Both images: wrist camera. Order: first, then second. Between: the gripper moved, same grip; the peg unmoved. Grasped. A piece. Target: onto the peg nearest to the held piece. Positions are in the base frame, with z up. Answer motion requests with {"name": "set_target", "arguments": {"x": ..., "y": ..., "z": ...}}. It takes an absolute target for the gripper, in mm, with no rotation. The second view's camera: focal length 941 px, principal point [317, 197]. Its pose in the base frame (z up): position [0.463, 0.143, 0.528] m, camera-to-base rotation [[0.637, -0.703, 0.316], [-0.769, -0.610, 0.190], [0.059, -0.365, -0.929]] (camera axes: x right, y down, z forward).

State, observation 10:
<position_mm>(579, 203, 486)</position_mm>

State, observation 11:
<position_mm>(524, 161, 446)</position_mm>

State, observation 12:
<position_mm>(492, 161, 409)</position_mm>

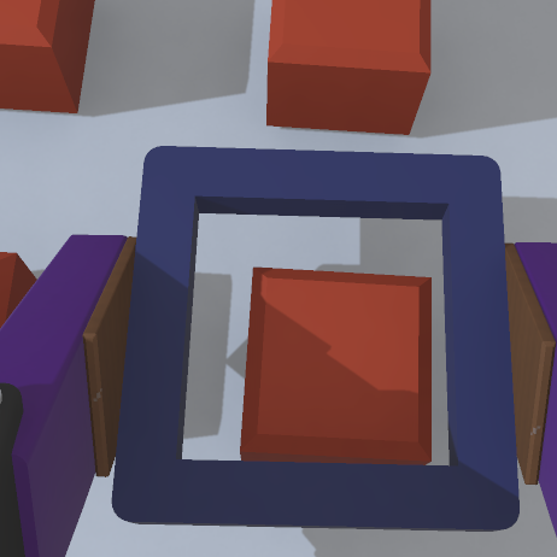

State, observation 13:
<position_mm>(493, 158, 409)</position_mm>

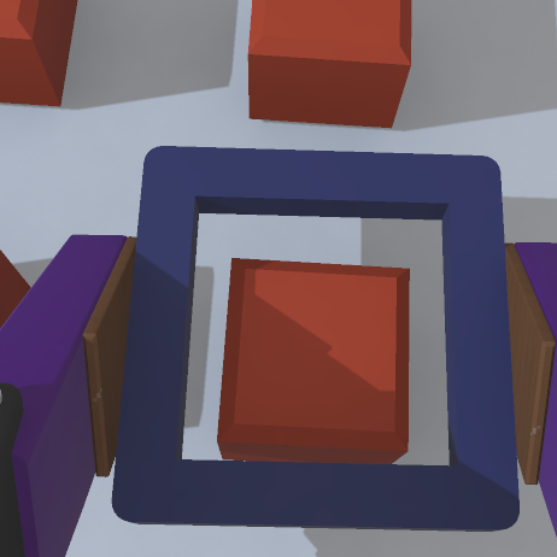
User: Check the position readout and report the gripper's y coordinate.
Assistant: 158 mm
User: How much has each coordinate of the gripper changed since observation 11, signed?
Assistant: (-31, -3, -37)
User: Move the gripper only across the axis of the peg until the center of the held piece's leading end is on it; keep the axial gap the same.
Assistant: {"name": "set_target", "arguments": {"x": 492, "y": 157, "z": 409}}
